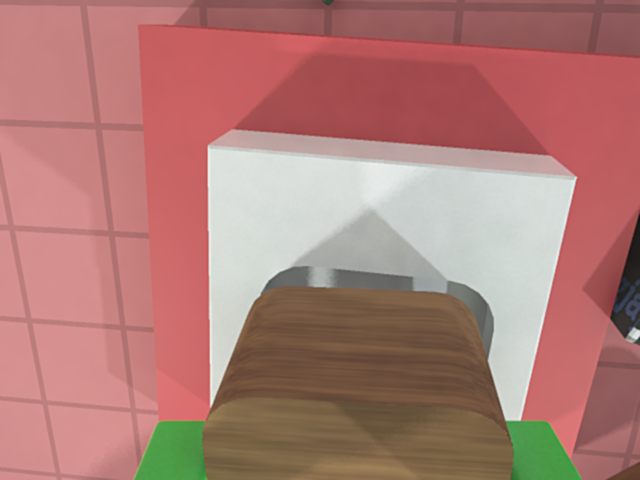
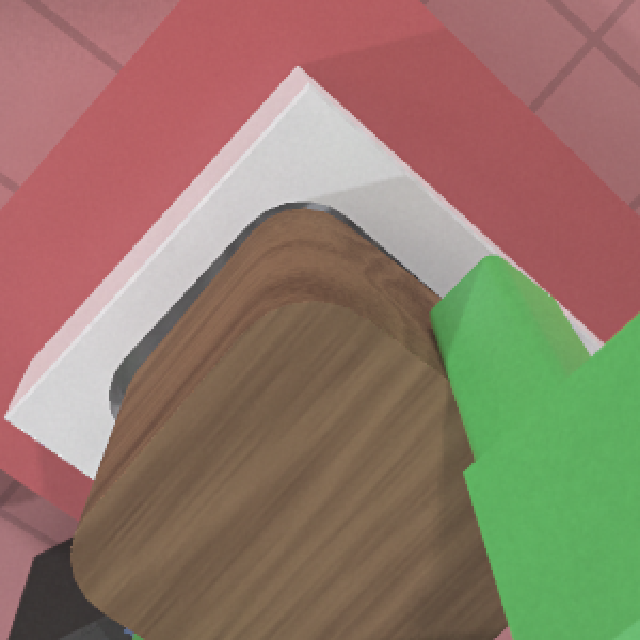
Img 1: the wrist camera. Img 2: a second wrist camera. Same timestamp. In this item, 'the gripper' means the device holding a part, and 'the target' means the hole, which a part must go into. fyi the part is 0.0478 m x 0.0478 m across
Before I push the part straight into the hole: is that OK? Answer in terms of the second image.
Not yet. Swing the part's rear end 3° right, pivoting on its leading end. Roll it 3° clockwise, as seen from its rear end. Move the part 1.4 mm left and 1.1 mm farther from the camera. Then guide it straight in.
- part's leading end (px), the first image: (358, 384)
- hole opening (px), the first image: (367, 375)
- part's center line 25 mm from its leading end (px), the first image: (354, 473)
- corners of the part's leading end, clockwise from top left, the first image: (244, 283), (482, 293), (459, 472), (257, 458)
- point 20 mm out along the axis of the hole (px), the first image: (363, 435)
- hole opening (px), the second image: (306, 387)
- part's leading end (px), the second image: (315, 391)
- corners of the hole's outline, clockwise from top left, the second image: (296, 172), (524, 369), (314, 572), (80, 405)
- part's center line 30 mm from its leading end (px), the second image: (327, 518)
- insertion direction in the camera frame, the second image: [-0.07, -0.26, 0.96]
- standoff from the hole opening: 3.5 mm
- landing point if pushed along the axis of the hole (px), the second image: (313, 379)
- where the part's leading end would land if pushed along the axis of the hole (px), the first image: (359, 375)
